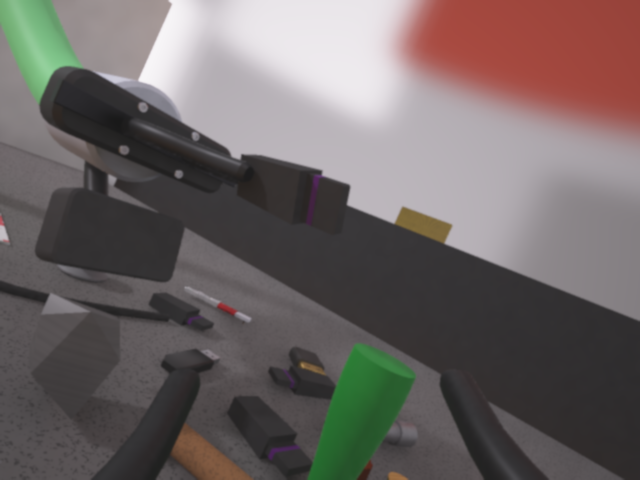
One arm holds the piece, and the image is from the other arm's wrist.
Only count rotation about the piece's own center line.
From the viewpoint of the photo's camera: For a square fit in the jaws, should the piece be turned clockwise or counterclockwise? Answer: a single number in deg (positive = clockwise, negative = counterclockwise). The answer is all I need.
22.4
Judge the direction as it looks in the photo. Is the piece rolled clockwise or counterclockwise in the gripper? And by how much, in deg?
Counterclockwise, 22.4 degrees
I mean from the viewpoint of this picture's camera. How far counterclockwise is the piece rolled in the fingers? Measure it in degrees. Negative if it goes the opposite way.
22.4
